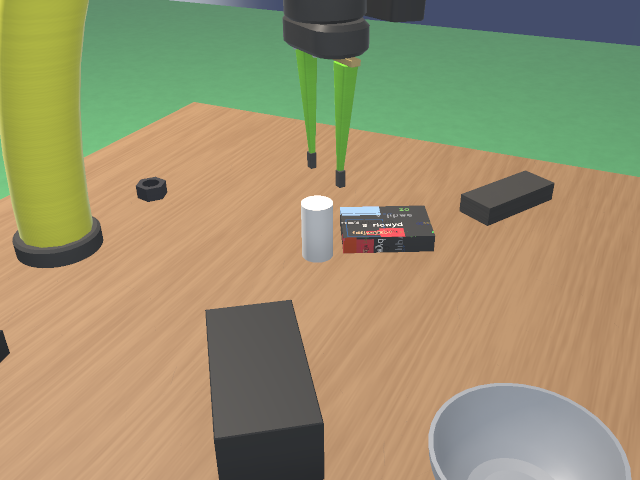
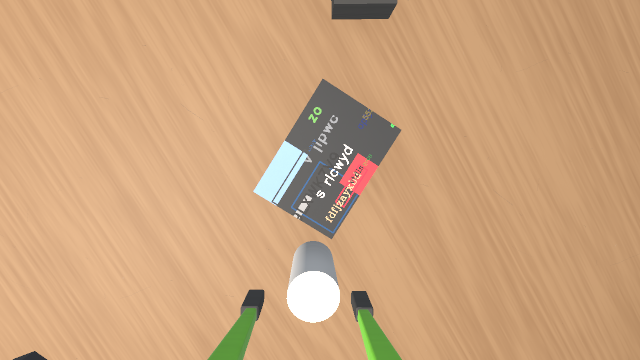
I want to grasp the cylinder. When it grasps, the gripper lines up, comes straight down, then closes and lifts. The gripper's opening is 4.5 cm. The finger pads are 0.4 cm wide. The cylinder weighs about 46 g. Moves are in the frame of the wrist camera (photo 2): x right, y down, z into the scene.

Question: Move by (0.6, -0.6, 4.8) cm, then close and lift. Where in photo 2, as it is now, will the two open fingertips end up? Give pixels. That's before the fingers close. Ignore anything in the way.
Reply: (287, 258) and (352, 259)

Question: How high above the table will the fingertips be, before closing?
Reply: 3.8 cm

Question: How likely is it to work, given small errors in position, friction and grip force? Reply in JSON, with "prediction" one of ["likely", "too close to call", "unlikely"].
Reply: {"prediction": "unlikely"}
